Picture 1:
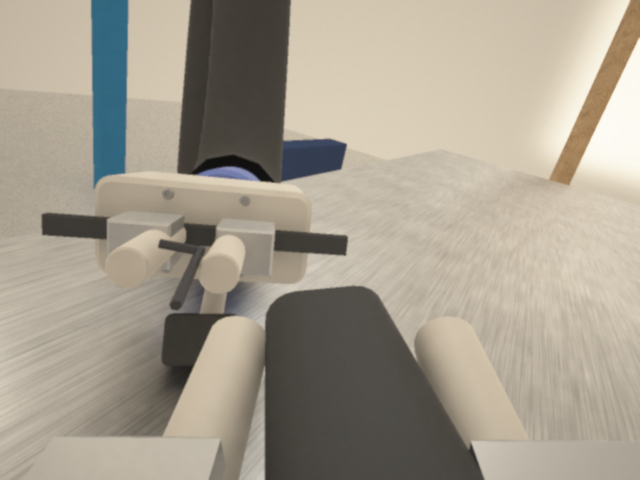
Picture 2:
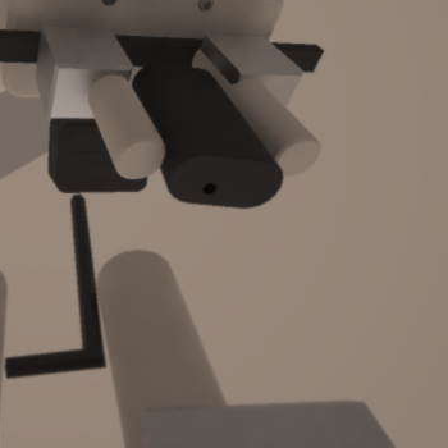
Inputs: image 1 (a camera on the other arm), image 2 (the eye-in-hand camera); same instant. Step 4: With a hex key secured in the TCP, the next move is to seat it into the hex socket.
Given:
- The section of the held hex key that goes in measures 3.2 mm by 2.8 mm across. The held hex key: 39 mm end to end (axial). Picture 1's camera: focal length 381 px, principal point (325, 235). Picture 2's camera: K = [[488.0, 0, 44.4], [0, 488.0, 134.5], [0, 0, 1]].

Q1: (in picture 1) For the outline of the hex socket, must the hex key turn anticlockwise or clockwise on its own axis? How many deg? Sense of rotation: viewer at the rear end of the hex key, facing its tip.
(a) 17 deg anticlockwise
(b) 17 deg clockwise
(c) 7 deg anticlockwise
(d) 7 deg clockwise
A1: b
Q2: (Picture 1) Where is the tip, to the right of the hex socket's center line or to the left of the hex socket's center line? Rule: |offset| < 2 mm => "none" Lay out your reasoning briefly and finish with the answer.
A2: Tip at (175, 305), hex socket at (311, 309)
Gap along the axis ≈ 10.6 mm
Pushed straight in, it lands at (164, 329)
Its miss has a component of 142.7 px to the left
Scale that way ≈ 4.45 px/mm
Offset = 142.7 / 4.45 = 32.1 mm
Answer: left
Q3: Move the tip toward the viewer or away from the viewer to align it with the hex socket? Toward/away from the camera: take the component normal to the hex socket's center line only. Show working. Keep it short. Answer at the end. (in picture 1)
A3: Tip at (175, 305), hex socket at (311, 309)
Gap along the axis ≈ 10.6 mm
Pushed straight in, it lands at (164, 329)
Its miss has a component of 31.2 px away from the viewer
Scale that way ≈ 3.84 px/mm
Offset = 31.2 / 3.84 = 8.1 mm
Answer: toward
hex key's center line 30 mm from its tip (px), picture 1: (196, 259)
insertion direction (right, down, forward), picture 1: [0.14, 0.32, -0.93]
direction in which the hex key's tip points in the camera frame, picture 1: [0.14, 0.32, -0.93]
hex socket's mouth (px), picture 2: (209, 188)
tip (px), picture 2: (77, 198)
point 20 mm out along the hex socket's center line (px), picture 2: (238, 248)
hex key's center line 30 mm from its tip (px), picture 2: (89, 315)
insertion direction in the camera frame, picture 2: [-0.01, -0.51, 0.86]
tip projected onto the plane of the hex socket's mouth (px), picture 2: (74, 170)
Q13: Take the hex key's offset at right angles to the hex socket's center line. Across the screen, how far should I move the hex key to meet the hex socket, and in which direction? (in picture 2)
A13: 28.9 mm to the right
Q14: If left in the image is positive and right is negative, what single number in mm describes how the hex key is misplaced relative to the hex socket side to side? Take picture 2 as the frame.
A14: +28.9 mm
